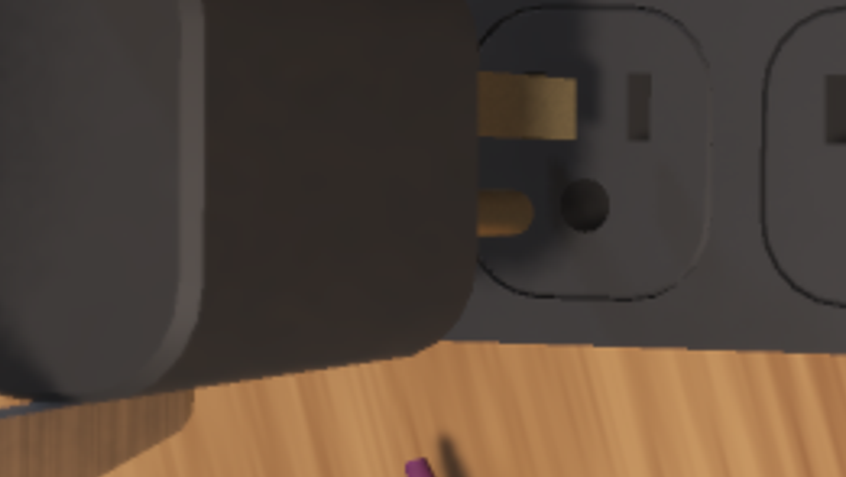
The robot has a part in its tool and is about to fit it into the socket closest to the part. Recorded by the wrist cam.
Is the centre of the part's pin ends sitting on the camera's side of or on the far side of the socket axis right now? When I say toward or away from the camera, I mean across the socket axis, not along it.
Far side
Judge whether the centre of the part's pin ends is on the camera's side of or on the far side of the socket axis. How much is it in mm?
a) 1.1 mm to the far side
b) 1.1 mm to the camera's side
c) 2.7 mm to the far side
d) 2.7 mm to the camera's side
c
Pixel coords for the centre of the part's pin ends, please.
(517, 157)
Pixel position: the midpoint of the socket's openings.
(585, 152)
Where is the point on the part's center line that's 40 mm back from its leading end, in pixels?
(87, 150)
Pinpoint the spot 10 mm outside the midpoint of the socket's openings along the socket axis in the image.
(511, 150)
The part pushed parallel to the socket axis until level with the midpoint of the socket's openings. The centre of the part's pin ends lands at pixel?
(563, 158)
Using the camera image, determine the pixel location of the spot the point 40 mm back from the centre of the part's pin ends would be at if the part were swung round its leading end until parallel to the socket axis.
(87, 147)
